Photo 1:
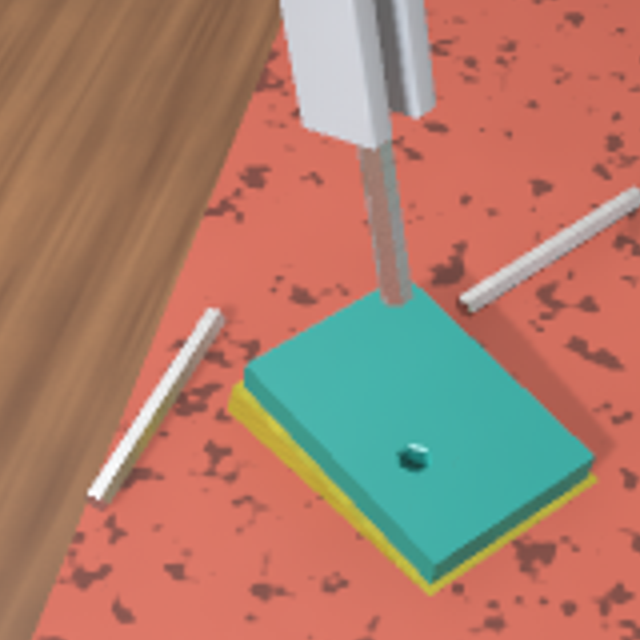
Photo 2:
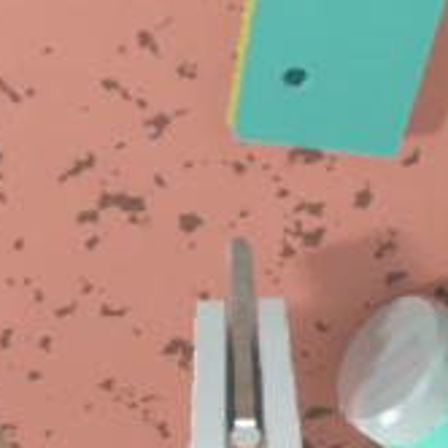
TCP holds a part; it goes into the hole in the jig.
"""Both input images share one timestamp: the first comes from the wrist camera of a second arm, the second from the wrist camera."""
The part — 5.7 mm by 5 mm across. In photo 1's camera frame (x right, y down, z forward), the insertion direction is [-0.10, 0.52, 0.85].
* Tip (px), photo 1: (397, 299)
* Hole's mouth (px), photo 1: (413, 458)
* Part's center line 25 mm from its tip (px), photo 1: (378, 169)
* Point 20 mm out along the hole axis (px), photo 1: (424, 399)
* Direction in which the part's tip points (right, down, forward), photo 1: [0.12, 0.71, 0.70]
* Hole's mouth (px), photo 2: (296, 78)
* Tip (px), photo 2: (238, 247)
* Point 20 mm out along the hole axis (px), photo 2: (298, 127)
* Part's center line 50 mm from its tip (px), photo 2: (244, 391)
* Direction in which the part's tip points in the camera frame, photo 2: [0.01, -0.33, 0.94]
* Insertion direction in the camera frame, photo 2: [0.04, -0.61, 0.79]
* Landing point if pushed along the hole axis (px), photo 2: (242, 78)
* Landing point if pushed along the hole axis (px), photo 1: (369, 497)

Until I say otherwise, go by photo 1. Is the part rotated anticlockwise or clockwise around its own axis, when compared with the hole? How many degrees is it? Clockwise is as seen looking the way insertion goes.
Can't tell exactly from this view: somewhere between 5.0° anticlockwise and 38.0° anticlockwise. A closer look or another angle would help.

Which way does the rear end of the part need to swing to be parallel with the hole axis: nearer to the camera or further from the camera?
Nearer

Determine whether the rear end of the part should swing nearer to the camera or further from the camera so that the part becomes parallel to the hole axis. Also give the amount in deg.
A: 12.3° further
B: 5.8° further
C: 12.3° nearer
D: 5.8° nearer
C

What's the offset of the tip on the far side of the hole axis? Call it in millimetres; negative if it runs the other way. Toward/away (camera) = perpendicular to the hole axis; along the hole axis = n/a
-11

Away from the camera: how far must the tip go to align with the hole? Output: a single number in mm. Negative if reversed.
11

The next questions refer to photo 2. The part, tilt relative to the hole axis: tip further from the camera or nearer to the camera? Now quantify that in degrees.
Further, 18.4°
